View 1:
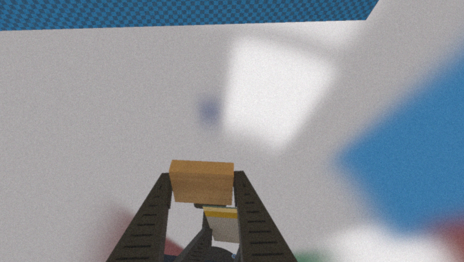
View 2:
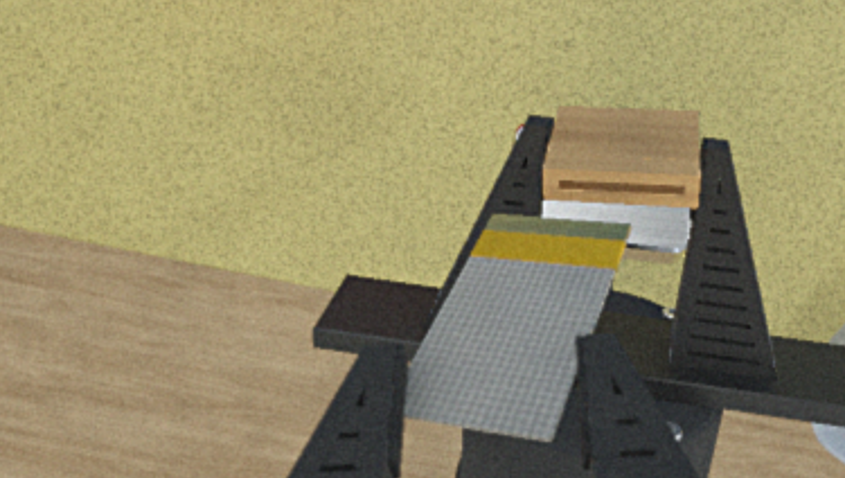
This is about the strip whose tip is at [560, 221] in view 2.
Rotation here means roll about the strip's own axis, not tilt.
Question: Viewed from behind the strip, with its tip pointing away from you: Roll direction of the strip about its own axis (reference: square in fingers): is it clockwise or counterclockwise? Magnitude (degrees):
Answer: 10° counterclockwise

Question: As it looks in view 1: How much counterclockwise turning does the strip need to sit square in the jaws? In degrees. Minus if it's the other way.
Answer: 10
